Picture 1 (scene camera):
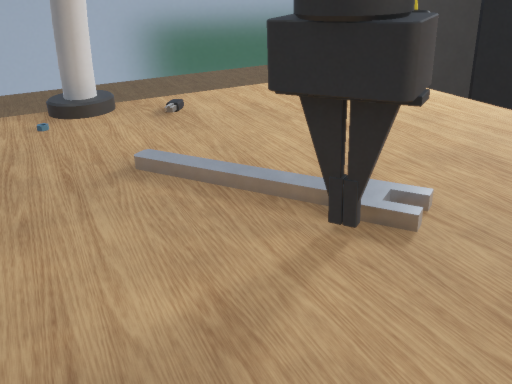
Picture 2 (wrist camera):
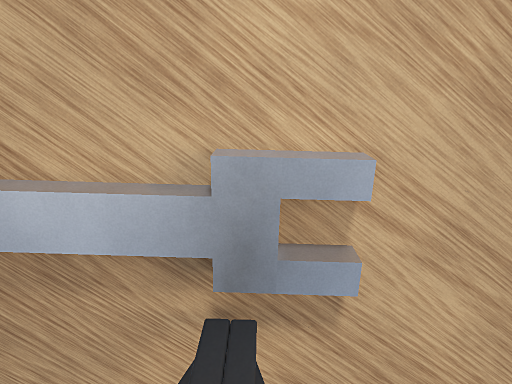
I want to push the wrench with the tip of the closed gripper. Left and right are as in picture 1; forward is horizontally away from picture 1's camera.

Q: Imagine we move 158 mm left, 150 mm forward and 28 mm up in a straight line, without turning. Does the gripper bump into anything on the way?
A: No.
